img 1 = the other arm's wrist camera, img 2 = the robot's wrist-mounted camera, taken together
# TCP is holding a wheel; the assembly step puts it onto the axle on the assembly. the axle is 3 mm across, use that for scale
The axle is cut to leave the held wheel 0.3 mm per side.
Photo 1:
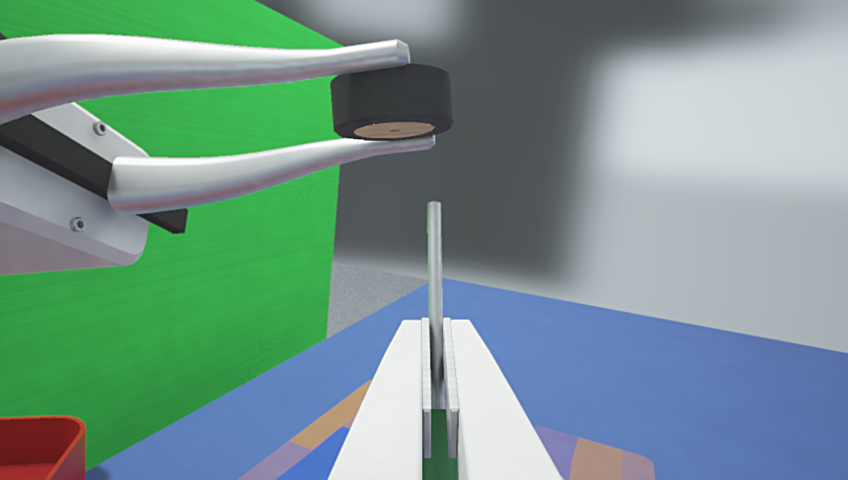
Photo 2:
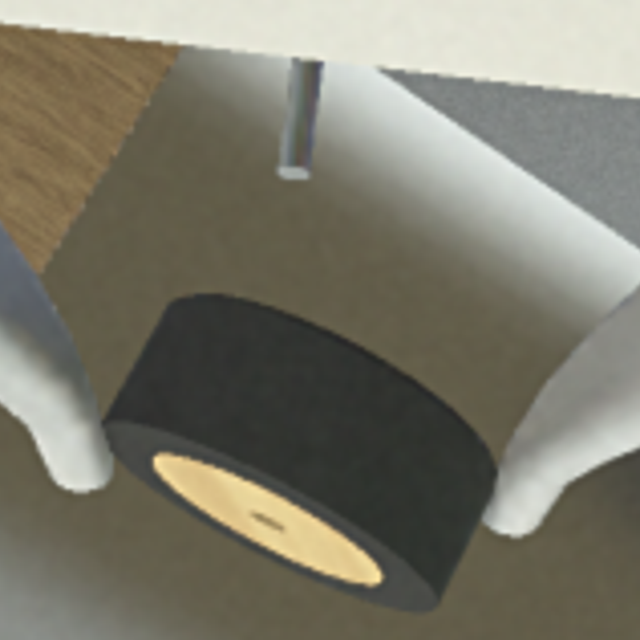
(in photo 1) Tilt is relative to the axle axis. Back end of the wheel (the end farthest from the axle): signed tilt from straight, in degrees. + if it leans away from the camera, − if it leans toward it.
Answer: -20°
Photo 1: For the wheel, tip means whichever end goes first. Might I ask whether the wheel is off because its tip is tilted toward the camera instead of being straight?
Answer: No
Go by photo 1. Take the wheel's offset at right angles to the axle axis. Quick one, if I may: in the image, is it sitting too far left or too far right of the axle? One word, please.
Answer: left
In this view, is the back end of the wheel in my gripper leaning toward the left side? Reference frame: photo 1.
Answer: Yes
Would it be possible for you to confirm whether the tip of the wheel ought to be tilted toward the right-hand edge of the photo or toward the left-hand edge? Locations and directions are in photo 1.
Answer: It ought to be tilted toward the left-hand edge.
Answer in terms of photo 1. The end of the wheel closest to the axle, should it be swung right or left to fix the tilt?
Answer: It should be swung left.
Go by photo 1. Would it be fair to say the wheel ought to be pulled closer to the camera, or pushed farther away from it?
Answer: pulled
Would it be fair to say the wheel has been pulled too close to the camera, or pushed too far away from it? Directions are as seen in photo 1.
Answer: pushed
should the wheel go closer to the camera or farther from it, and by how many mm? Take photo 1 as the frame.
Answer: closer to the camera, 8.3 mm
